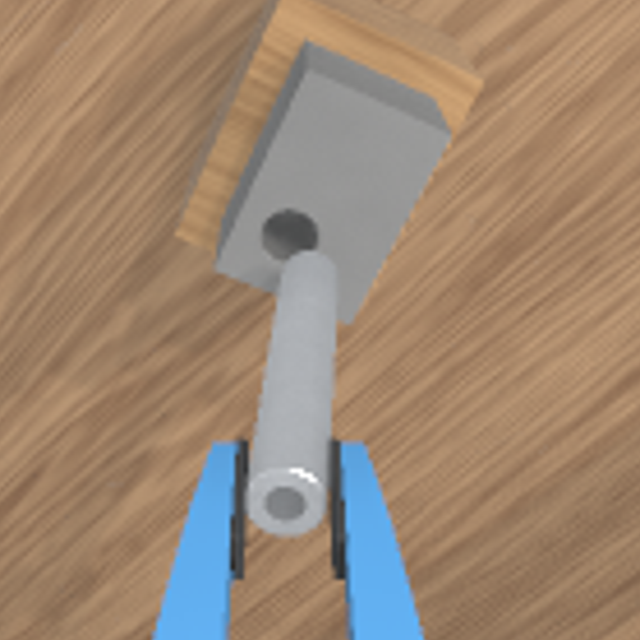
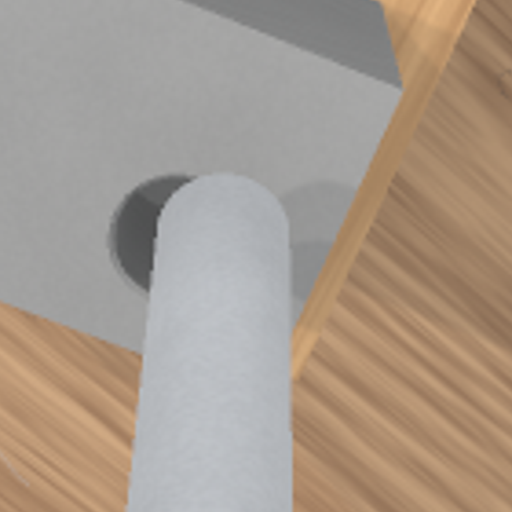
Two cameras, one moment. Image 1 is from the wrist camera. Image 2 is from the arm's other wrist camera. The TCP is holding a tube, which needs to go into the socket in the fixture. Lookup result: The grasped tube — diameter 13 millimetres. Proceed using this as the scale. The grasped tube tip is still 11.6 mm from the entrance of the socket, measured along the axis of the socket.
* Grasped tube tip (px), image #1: (310, 277)
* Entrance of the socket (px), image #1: (289, 238)
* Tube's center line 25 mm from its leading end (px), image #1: (304, 324)
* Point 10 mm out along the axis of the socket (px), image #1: (289, 255)
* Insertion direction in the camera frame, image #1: [0.00, -0.54, 0.84]
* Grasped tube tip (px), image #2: (223, 235)
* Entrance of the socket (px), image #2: (178, 241)
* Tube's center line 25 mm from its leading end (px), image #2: (217, 352)
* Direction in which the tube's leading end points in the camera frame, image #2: [0.03, -0.54, 0.84]
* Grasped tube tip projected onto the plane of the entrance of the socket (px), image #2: (222, 195)
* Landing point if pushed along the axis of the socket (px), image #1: (309, 256)

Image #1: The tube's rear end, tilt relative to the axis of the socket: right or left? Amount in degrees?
3° left

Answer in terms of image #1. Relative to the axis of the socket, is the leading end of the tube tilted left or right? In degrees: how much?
3° right

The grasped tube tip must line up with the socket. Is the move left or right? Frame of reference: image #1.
Left

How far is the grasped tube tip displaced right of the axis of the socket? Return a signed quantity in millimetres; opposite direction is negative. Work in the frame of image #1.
4.6

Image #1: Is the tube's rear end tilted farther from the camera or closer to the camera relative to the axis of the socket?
Closer

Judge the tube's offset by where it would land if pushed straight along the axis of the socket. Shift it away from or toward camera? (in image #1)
Toward
